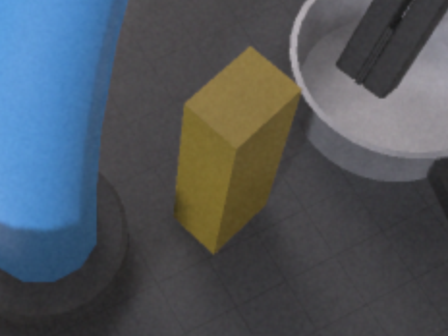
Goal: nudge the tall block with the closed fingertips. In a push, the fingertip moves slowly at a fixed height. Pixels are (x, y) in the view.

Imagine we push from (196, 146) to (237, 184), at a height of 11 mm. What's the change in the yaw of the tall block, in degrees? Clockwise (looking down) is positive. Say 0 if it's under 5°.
50
